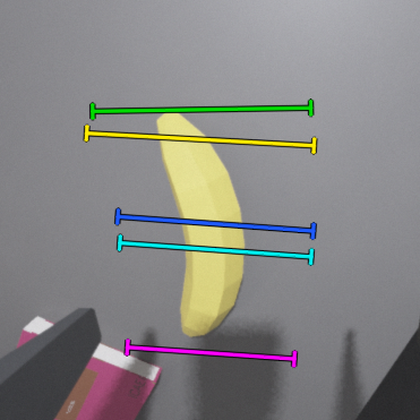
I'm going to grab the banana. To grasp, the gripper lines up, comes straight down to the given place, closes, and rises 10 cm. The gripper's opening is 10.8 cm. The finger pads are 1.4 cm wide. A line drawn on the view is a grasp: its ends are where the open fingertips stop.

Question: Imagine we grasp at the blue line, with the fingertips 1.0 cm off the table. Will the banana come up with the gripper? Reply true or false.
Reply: true
